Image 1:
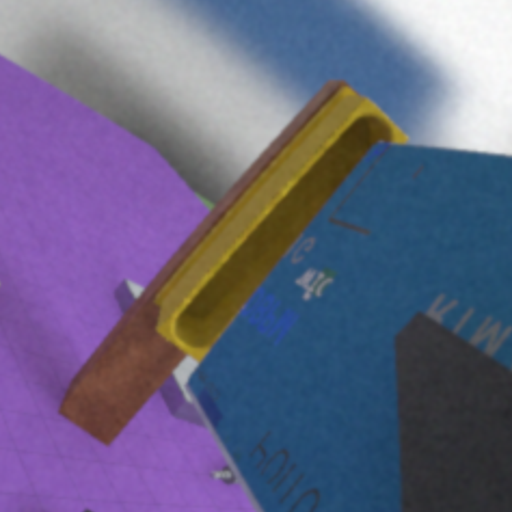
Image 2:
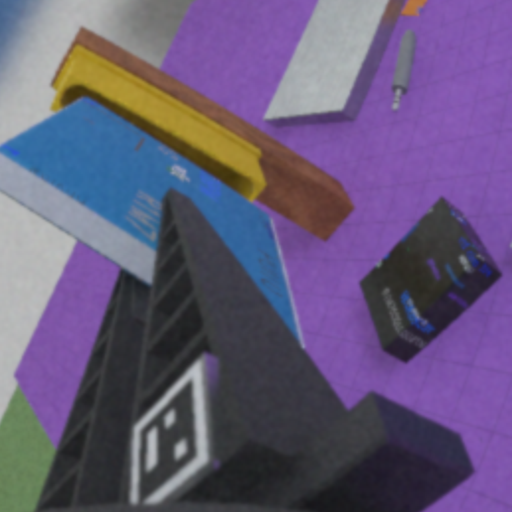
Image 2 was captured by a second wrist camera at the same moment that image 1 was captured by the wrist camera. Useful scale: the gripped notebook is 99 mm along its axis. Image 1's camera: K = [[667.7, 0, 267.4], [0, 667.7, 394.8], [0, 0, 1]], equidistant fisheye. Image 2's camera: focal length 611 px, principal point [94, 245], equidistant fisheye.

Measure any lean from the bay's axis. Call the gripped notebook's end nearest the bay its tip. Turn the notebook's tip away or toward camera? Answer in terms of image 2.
toward

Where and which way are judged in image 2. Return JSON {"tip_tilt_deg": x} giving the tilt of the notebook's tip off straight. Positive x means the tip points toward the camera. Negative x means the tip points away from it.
{"tip_tilt_deg": -14}

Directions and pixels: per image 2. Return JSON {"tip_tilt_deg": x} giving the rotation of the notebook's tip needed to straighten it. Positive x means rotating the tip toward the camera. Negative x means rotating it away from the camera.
{"tip_tilt_deg": 14}

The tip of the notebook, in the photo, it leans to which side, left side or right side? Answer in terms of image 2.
right

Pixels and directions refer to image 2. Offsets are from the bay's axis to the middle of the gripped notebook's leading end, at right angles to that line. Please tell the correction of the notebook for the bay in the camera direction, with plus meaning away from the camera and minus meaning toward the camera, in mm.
+2 mm

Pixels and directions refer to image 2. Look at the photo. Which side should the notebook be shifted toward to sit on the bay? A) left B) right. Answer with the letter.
A

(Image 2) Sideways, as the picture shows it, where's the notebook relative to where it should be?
Too far right
